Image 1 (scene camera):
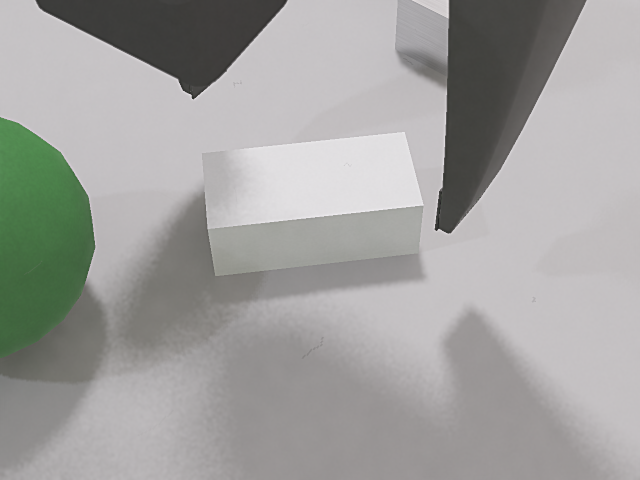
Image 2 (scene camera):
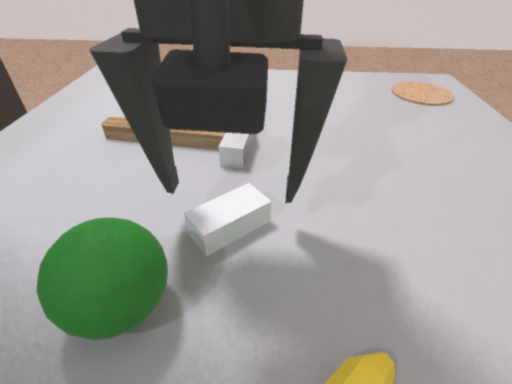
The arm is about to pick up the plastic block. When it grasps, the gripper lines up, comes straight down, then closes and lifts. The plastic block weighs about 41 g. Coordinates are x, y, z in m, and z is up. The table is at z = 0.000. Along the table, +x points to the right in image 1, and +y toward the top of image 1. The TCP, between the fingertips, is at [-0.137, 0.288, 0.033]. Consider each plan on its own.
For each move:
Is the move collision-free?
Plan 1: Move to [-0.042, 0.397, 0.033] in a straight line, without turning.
Yes
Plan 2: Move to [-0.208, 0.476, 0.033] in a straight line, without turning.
Yes
